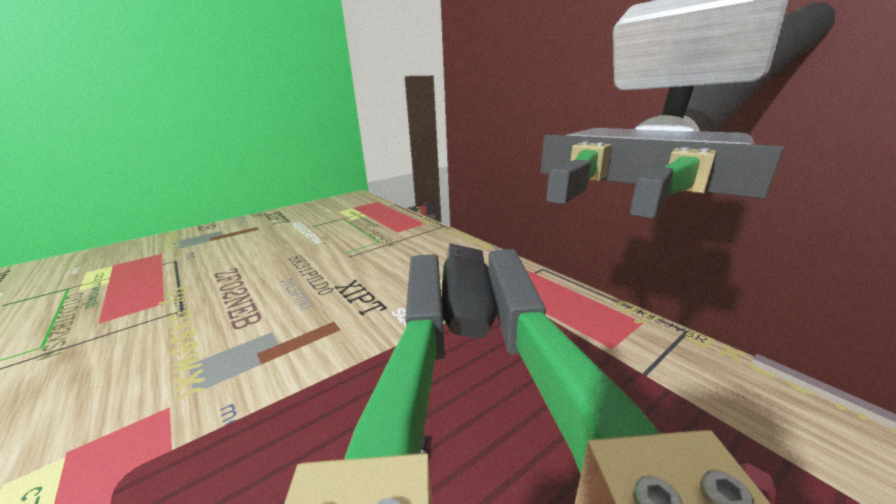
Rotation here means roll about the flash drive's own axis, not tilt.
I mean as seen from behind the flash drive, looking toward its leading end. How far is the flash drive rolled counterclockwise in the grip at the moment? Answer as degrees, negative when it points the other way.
-16
